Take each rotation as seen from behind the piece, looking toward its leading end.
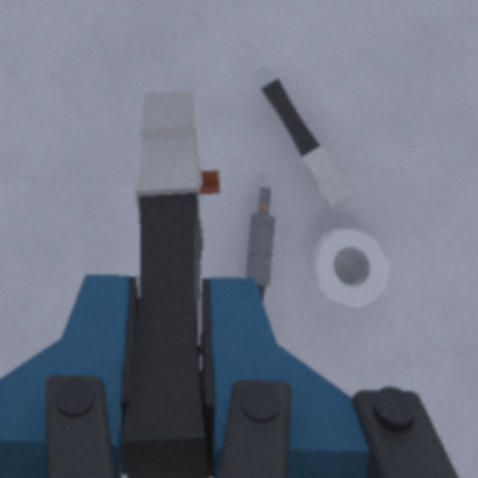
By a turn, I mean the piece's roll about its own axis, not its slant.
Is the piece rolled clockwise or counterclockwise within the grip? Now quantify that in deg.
Counterclockwise, 5°
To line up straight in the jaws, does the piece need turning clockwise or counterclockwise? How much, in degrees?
Clockwise, 5°
